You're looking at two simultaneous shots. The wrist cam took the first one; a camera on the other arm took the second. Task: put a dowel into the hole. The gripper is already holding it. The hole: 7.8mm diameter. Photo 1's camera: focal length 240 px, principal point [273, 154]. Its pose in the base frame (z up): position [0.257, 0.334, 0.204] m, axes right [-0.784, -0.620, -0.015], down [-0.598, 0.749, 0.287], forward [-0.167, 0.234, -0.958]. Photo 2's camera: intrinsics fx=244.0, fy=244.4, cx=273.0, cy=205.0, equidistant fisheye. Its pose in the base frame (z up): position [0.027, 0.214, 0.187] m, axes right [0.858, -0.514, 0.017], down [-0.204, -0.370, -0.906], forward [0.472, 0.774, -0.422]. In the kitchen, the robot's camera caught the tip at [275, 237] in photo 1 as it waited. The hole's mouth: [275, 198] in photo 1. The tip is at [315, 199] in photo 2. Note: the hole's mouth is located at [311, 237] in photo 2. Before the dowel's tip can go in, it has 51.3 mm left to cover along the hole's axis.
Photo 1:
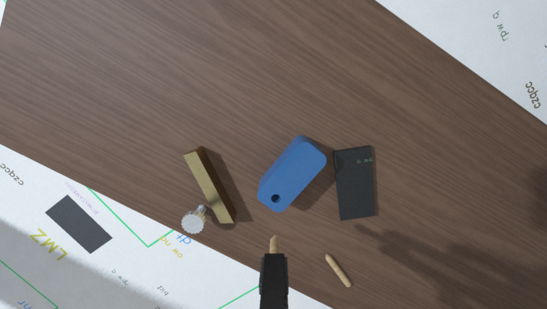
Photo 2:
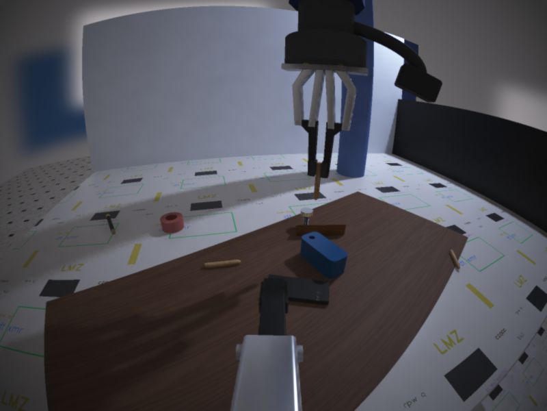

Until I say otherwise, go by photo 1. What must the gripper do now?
It's lined up and straight, so slide it straight in.
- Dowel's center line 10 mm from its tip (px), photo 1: [275, 248]
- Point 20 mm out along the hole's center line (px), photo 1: [275, 211]
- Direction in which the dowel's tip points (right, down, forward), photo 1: [0.02, -0.28, 0.96]
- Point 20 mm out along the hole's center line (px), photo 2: [313, 223]
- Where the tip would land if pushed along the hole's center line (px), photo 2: [311, 237]
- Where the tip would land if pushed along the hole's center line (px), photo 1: [275, 198]
